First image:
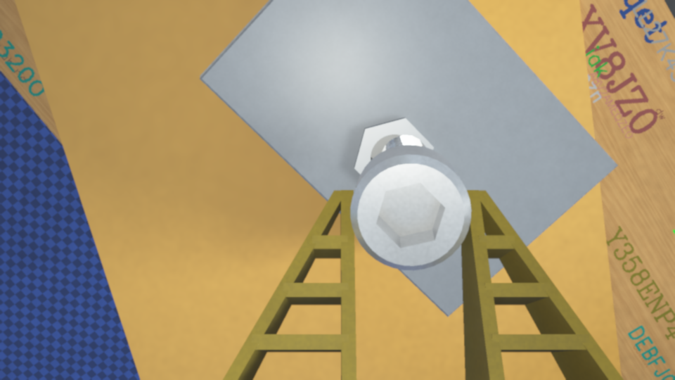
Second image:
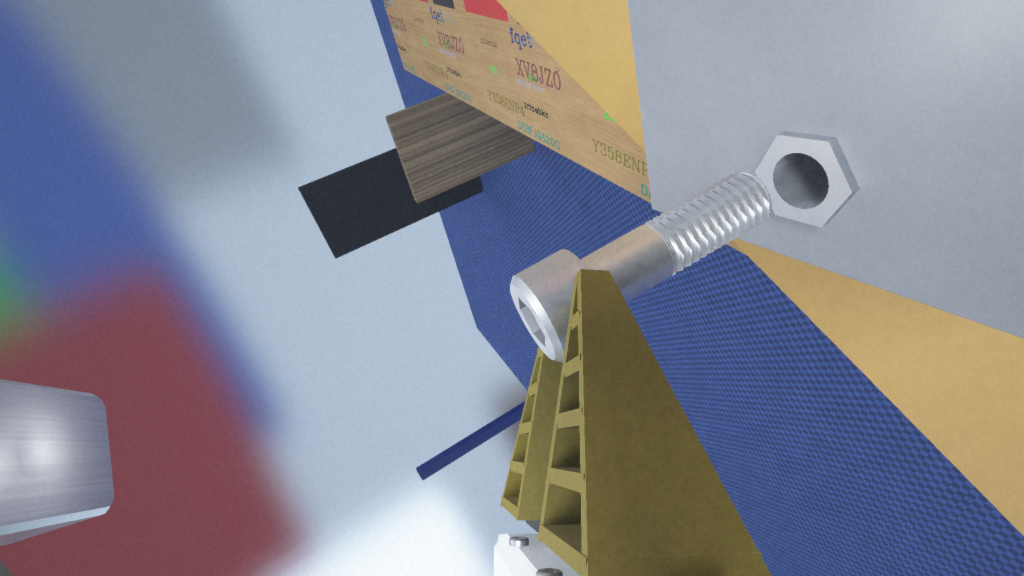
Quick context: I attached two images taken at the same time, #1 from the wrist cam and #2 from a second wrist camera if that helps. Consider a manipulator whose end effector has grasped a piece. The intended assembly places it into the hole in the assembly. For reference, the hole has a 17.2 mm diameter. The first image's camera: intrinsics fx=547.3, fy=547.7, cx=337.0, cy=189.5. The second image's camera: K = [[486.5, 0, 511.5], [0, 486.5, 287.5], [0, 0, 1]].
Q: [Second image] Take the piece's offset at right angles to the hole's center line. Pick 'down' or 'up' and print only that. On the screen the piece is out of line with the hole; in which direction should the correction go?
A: down

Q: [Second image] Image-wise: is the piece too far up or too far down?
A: Too far up

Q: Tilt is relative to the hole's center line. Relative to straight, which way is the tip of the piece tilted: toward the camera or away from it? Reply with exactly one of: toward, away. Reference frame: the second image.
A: toward

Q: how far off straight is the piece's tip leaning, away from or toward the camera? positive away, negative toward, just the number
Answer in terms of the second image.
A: -6°

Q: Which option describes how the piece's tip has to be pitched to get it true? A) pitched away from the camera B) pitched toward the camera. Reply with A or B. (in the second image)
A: A

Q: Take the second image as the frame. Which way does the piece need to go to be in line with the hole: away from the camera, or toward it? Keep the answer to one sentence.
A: It needs to go away from the camera.

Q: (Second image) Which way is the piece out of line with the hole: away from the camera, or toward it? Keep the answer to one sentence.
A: It is out of line toward the camera.
